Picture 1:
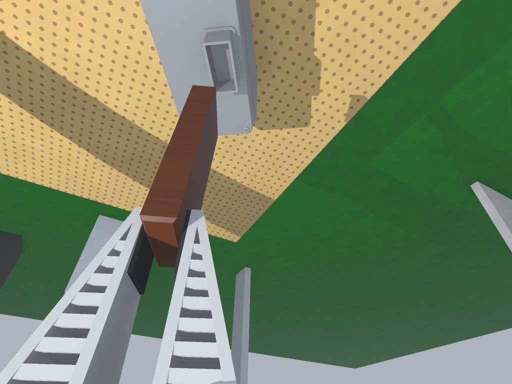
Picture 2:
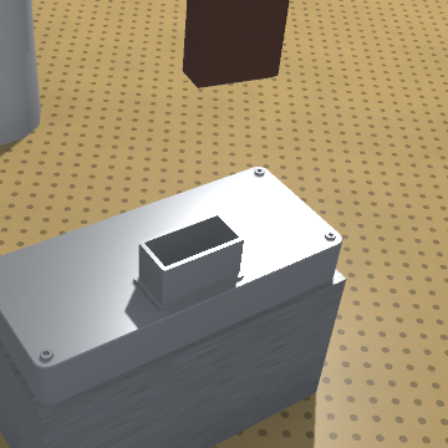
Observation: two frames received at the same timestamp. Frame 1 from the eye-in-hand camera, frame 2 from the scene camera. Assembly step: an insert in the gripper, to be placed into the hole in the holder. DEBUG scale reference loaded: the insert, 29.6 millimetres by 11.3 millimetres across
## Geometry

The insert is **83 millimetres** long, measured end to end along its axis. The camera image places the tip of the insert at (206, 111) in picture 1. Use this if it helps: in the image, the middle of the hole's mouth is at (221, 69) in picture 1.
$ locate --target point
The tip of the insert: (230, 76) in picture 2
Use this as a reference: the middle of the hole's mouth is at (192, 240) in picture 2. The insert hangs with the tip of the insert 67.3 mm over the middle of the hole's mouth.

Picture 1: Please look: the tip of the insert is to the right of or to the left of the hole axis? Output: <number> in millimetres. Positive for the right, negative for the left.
-3.6
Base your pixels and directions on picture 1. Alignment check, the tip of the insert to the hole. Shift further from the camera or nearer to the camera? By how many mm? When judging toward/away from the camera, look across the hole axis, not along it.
9.7 mm further
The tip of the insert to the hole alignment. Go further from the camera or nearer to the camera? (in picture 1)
Further
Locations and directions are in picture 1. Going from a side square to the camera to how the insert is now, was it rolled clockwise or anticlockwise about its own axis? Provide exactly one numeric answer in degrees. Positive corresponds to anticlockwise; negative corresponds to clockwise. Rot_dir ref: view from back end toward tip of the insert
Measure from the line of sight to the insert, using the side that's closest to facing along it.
17.8
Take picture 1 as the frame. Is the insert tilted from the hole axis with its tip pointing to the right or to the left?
Right
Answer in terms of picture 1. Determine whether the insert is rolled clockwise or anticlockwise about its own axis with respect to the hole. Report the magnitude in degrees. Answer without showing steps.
9.0° clockwise
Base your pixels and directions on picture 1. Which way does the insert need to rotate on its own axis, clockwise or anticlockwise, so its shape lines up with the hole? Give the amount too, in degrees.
9.0° anticlockwise
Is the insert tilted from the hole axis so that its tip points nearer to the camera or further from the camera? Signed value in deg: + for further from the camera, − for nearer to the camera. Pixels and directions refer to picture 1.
1.3
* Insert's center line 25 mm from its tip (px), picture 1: (197, 140)
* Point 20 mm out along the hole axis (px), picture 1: (218, 83)
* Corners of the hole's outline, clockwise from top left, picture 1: (205, 45), (228, 43), (235, 90), (215, 92)
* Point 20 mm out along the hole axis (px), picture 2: (195, 198)
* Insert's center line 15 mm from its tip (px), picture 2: (235, 32)
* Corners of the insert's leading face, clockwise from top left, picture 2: (187, 75), (260, 65), (272, 77), (198, 88)
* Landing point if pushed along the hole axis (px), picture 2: (215, 232)
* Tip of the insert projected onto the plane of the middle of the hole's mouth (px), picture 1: (219, 54)
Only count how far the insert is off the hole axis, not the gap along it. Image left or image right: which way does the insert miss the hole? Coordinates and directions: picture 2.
Image right
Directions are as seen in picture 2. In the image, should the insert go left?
Yes
